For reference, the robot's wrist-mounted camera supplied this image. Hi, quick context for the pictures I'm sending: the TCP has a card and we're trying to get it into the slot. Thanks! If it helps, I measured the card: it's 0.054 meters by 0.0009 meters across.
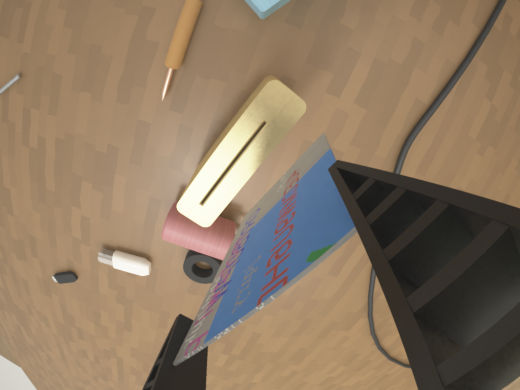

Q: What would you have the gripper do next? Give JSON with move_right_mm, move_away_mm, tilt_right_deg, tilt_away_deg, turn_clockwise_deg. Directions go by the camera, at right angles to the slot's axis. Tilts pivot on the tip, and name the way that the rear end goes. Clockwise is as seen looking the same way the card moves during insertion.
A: {"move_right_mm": -24.4, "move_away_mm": 0.1, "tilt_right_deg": 9, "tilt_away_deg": 6, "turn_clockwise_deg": -2}
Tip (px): (282, 177)
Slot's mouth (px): (230, 165)
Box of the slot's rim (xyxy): [201, 123, 265, 203]
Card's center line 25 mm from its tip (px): (277, 197)
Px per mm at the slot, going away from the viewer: 1.9
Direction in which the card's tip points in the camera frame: [0.16, -0.36, 0.92]
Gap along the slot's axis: 12.0 mm
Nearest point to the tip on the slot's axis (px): (228, 175)
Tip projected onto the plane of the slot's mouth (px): (280, 167)
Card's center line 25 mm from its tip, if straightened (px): (287, 203)
